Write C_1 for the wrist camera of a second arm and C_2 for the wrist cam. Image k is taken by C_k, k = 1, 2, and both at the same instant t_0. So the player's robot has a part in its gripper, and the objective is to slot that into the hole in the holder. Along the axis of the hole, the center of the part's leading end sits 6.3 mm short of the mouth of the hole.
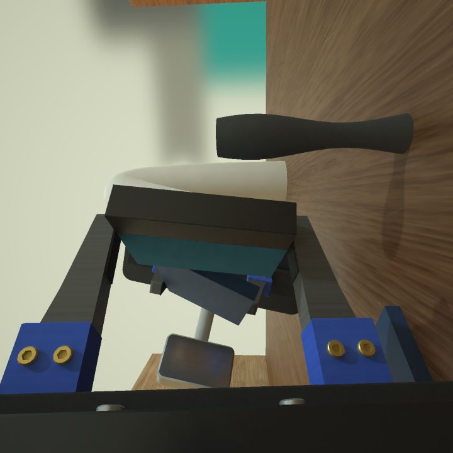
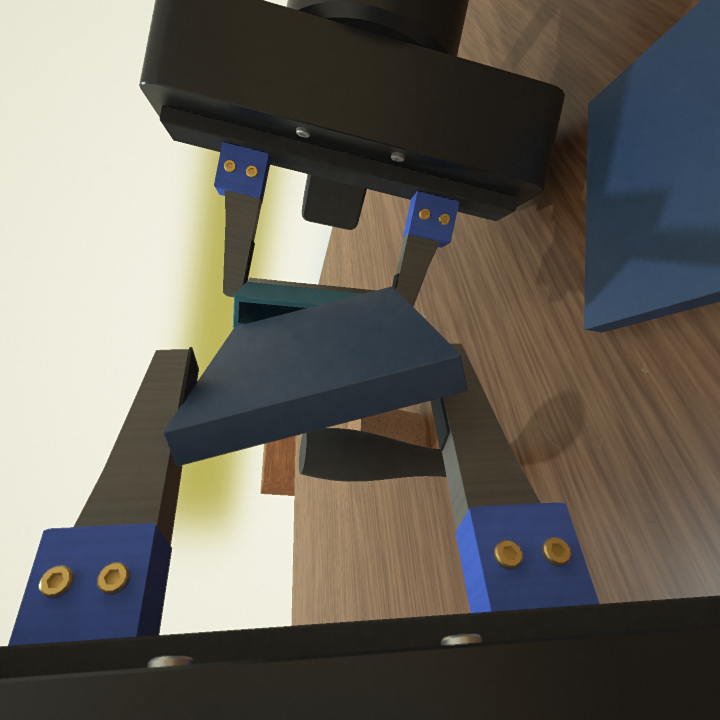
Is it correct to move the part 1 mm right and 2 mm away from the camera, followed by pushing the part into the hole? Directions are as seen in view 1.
Not yet. Roll the part 20° clockwise, as seen from its rear end. Then make that move, and push it straight in.
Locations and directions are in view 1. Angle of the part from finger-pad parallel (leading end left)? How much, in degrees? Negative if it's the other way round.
-1
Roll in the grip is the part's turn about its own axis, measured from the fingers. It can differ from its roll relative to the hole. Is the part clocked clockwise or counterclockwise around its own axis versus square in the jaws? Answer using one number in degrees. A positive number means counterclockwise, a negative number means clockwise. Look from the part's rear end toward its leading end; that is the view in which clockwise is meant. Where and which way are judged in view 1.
14
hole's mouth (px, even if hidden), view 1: (205,258)
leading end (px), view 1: (203,268)
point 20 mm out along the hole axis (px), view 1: (206,272)
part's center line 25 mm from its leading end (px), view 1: (204,282)
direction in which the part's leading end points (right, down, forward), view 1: [0.05, -0.41, -0.91]
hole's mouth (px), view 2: (318,319)
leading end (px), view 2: (316,316)
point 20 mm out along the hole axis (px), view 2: (319,333)
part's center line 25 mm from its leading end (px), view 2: (316,334)
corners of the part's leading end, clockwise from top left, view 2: (234,326), (392,286), (396,306), (241,346)
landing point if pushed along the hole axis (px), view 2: (316,312)
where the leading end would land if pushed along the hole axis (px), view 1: (203,263)
